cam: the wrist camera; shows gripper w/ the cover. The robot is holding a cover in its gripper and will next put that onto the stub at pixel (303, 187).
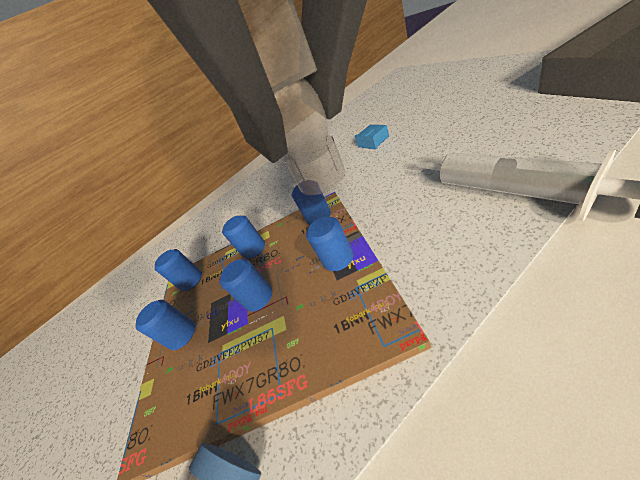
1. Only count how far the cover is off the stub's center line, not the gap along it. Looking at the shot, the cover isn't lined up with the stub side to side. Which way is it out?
Right
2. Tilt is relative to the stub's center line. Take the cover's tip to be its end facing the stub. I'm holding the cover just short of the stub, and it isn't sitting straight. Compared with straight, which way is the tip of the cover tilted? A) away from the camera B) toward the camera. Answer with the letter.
A
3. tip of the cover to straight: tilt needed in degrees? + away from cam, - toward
-2.1°
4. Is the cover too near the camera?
Yes
